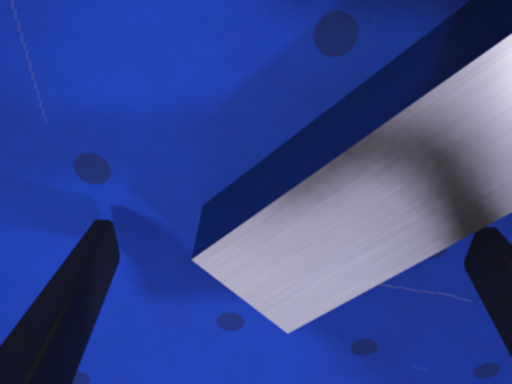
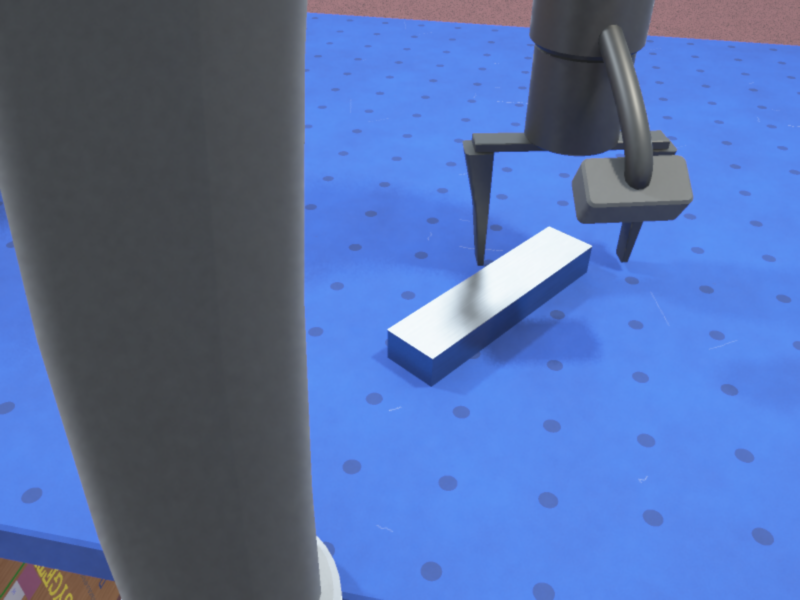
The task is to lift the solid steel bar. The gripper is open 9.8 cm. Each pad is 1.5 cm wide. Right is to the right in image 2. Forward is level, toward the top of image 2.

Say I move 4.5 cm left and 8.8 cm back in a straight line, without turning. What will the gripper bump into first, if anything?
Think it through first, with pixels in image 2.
Path of the gripper's tip: [550, 259] to [501, 339]
Height above the table: 0.7 cm to 0.7 cm
After 4.6 cm, a finger hits the solid steel bar at [458, 284].
Answer: The solid steel bar
